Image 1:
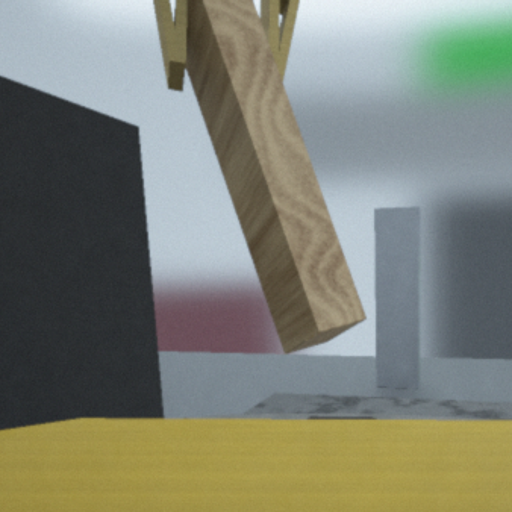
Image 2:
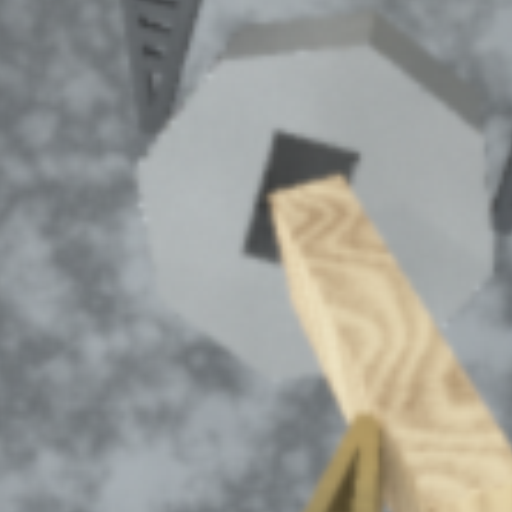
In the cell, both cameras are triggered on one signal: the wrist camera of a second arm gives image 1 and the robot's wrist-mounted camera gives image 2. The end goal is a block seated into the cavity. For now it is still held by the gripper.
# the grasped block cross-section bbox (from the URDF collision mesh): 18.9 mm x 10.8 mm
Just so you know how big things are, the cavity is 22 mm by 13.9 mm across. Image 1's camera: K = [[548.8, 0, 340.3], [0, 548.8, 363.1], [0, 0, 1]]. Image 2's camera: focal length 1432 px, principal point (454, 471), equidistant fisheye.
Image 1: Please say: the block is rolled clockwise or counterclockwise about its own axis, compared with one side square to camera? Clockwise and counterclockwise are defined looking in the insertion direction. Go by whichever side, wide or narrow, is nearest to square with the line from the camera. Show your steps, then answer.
Across its tip, its midline runs from (300, 344) to (345, 331)
Square to the camera, that would run from (299, 346) to (348, 329)
So it's rolled about 27° counterclockwise
So: counterclockwise

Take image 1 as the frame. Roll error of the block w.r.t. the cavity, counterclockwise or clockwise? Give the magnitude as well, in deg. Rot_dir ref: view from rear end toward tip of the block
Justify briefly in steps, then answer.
Across its tip, its midline runs from (300, 344) to (345, 331)
Matched to the cavity, that would run from (298, 346) to (348, 329)
So it's rolled about 26° counterclockwise
So: 26° counterclockwise

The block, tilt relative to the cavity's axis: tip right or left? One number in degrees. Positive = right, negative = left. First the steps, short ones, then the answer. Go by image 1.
Tip at (323, 337)
50 mm back along its center line: (245, 115)
If it were straight, that would be at (325, 101)
The difference has a component of 80.0 px left
At about 4.75 px/mm, that's 80.0 / 4.75 = 16.8 mm
Its rear end leans asin(16.8 / 50) = 20° that way, so its tip points right
So: +20

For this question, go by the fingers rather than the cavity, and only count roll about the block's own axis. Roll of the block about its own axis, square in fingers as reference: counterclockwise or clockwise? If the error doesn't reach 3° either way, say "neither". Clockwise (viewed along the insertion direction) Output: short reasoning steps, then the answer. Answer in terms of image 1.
Across its tip, its midline runs from (300, 344) to (345, 331)
Square in the fingers, that would run from (299, 345) to (347, 330)
So it's rolled about 7° counterclockwise
So: counterclockwise

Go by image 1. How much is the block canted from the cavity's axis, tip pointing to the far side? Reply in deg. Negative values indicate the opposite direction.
0

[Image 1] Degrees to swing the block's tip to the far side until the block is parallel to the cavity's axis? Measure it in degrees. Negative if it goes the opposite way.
0
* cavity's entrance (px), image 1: (341, 418)
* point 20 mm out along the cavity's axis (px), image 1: (342, 322)
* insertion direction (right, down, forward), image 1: [-0.01, 1.00, -0.06]
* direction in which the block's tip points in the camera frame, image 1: [0.33, 0.94, -0.06]
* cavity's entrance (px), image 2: (299, 204)
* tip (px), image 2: (316, 240)
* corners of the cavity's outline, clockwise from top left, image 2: (275, 129), (360, 153), (323, 277), (240, 254)
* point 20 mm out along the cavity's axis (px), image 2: (286, 251)
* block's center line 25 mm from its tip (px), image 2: (361, 323)
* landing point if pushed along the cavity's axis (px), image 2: (325, 202)
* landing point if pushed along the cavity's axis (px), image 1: (323, 418)

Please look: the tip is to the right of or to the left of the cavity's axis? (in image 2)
right

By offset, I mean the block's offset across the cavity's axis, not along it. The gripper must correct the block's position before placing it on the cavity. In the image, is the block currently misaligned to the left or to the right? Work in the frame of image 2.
To the right
